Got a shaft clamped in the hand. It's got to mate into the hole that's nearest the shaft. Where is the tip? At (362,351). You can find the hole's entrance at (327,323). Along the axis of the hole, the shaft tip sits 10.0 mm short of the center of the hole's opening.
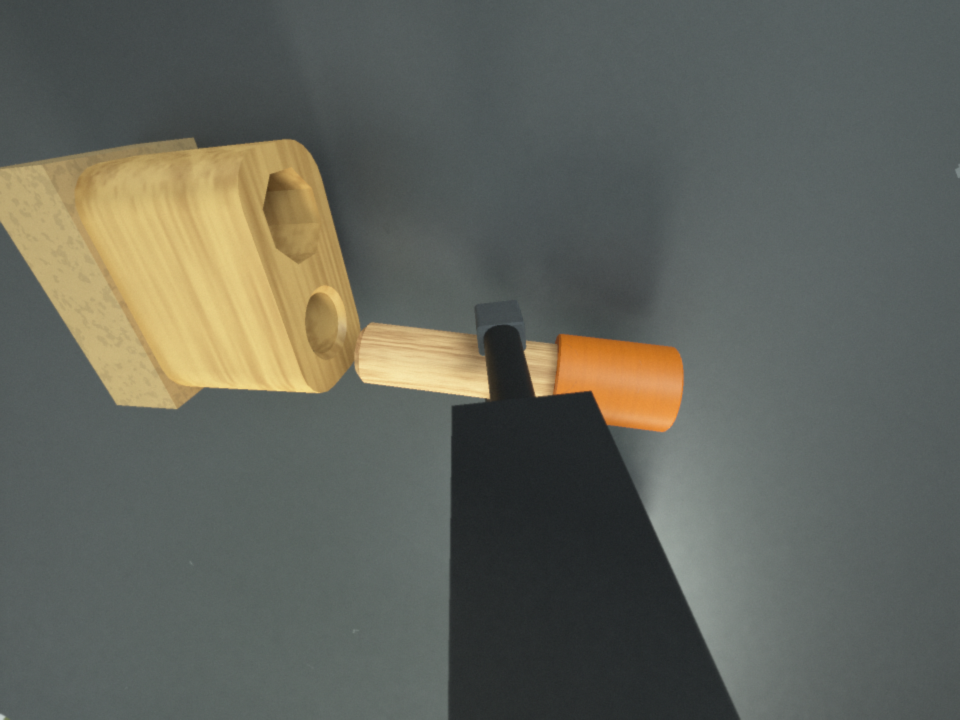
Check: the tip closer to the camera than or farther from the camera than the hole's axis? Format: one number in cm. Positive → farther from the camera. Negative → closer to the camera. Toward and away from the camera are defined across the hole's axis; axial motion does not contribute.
0.24

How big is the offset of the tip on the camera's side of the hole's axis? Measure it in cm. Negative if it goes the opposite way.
-0.24

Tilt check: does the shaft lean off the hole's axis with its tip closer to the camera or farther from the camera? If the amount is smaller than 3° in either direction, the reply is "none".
closer

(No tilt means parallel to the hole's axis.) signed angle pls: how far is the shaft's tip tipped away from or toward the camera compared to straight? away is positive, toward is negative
-10°
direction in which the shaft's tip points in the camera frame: [-0.99, -0.12, 0.08]
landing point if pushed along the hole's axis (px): (332,351)
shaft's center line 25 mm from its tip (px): (447,362)
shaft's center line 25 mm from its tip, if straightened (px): (444,353)
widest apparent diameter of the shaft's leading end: 46 px
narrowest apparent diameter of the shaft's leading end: 15 px
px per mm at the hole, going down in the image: 3.5
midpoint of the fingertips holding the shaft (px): (500,356)
